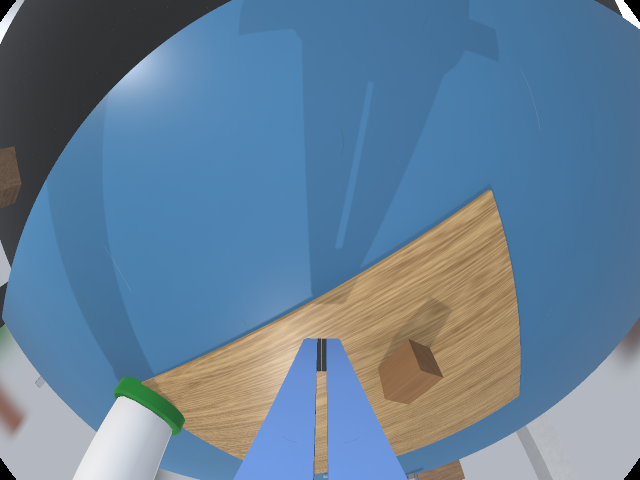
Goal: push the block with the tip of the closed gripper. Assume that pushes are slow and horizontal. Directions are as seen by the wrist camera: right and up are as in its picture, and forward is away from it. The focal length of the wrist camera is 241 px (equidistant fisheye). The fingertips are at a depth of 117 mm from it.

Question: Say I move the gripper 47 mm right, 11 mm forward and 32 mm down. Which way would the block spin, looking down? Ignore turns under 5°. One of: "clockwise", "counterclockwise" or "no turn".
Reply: counterclockwise

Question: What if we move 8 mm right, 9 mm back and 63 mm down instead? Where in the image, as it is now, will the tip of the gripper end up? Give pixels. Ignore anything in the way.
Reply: (335, 435)
